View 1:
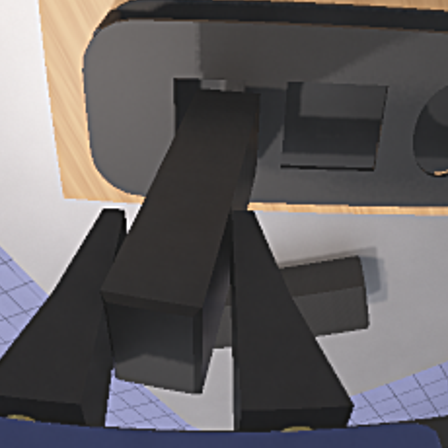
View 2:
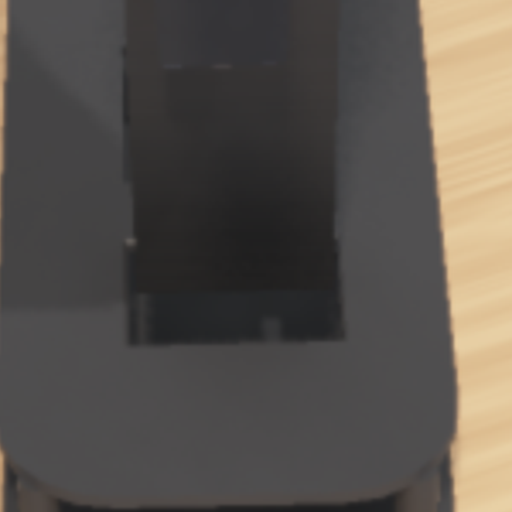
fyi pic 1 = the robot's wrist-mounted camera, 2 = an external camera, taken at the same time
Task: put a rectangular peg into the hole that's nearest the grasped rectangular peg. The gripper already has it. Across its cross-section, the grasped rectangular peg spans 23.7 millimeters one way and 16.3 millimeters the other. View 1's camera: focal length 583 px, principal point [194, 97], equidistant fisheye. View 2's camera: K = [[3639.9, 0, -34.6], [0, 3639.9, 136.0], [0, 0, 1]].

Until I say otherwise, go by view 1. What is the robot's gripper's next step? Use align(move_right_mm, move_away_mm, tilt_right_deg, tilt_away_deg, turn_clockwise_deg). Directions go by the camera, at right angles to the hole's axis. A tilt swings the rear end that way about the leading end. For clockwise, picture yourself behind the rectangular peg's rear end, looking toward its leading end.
align(-5.3, 0.3, 6, -1, 0)
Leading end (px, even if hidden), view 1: [228, 128]
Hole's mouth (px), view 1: [209, 123]
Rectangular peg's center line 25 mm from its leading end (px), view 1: [210, 181]
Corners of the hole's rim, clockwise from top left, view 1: [174, 79], [244, 81], [241, 164], [176, 161]
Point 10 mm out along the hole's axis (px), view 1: [206, 142]
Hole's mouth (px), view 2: [233, 289]
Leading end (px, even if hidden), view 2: [233, 246]
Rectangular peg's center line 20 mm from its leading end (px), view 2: [231, 135]
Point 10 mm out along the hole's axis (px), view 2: [231, 228]
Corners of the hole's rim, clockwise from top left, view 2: [127, 241], [336, 235], [343, 338], [127, 344]
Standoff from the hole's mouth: 2.0 mm
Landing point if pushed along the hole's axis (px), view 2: [233, 259]
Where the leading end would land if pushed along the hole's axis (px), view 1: [229, 124]
